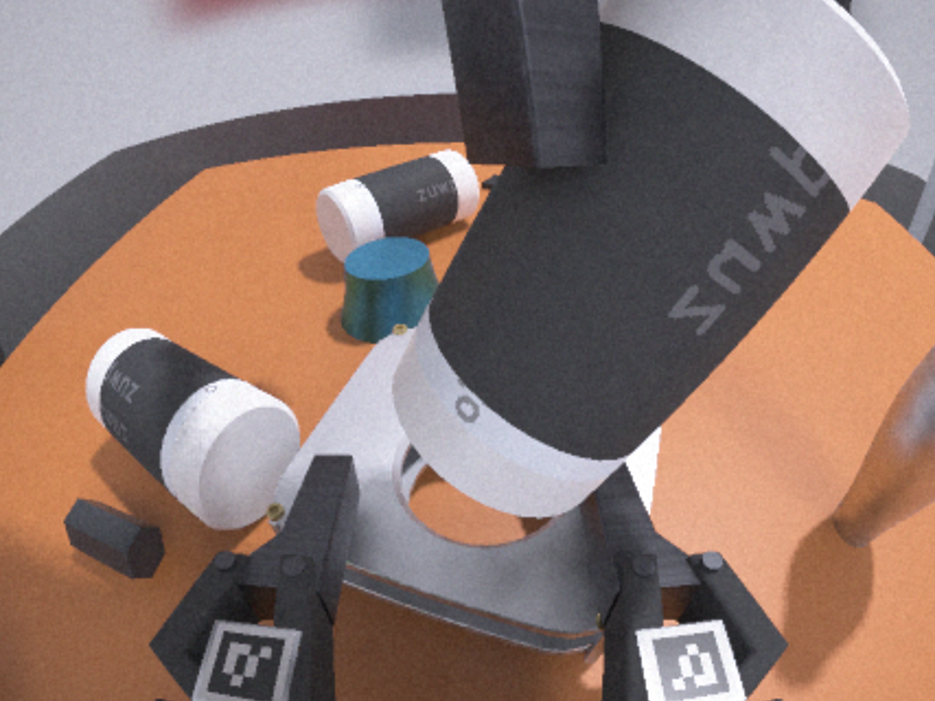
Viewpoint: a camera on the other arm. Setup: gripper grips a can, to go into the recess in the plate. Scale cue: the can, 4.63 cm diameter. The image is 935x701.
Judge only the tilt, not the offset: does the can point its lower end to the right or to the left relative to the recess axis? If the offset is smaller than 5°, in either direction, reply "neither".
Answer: Left
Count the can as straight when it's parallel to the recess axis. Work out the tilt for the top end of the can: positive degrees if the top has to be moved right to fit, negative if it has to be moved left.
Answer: -28.1°
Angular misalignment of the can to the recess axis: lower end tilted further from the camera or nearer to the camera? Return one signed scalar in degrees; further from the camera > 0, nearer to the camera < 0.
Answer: -5.1
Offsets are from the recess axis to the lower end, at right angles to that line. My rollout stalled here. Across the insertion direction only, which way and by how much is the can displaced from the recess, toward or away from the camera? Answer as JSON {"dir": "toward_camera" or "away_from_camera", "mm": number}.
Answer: {"dir": "toward_camera", "mm": 14.3}
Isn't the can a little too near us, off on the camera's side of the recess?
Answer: Yes
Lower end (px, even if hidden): (495, 424)
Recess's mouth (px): (485, 464)
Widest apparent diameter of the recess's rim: 172 px
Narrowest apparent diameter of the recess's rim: 139 px
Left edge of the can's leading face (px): (399, 386)
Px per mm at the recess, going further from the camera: 2.9
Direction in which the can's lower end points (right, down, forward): [-0.45, 0.64, 0.62]
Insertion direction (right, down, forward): [0.03, 0.67, 0.74]
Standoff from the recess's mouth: 32.8 mm
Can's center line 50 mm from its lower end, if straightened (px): (497, 185)
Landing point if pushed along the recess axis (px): (494, 509)
